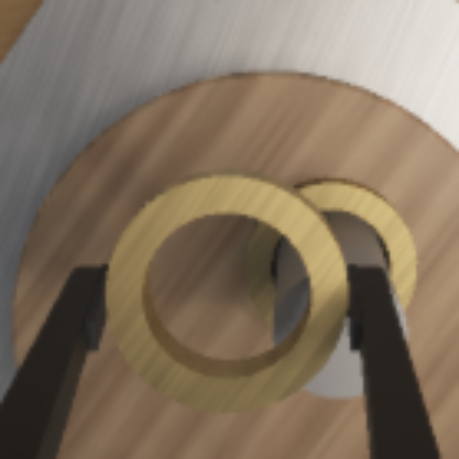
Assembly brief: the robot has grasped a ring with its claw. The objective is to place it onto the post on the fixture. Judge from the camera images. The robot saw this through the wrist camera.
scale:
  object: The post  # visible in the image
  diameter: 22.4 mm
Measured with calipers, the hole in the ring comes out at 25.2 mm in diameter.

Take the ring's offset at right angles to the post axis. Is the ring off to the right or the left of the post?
It's off to the left.
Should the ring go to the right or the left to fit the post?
It should go to the right.
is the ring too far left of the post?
yes
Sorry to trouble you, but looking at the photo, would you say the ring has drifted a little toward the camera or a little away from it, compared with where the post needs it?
toward
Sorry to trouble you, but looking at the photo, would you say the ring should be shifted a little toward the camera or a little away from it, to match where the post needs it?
away
